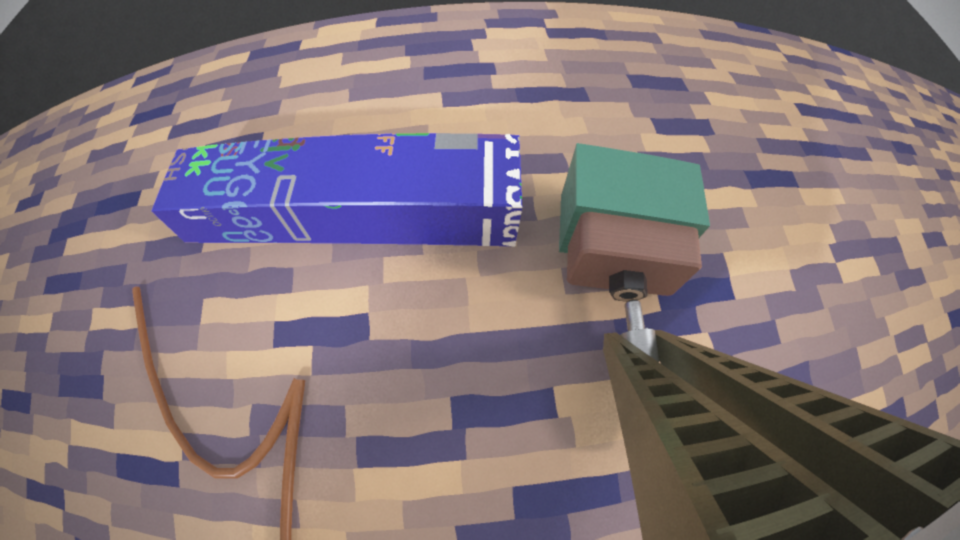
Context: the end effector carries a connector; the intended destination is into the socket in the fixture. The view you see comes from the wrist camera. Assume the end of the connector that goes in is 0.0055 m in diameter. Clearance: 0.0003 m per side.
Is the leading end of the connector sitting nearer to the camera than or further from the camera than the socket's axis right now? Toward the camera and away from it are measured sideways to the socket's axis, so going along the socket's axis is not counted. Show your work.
Leading end at (632, 301), socket at (628, 295)
Gap along the axis ≈ 0.4 mm
Pushed straight in, it lands at (632, 300)
Its miss has a component of 4.8 px further from the camera
Scale that way ≈ 1.15 px/mm
Offset = 4.8 / 1.15 = 4.2 mm
Answer: further
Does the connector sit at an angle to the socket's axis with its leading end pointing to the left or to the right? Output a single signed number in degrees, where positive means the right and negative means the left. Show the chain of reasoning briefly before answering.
Leading end at (632, 301)
10 mm back along its center line: (636, 331)
If it were straight, that would be at (632, 330)
The difference has a component of 4.3 px to the right
At about 3.09 px/mm, that's 4.3 / 3.09 = 1.4 mm
Its tail end leans asin(1.4 / 10) = 8° that way, so its leading end points to the left
Answer: -8
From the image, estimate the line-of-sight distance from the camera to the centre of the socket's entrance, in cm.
14.1 cm
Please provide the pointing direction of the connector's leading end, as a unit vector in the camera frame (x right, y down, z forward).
[-0.03, -0.91, 0.40]
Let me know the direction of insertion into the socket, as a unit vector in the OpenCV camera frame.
[0.12, -0.90, 0.41]
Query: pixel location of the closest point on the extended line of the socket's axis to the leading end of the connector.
(628, 296)
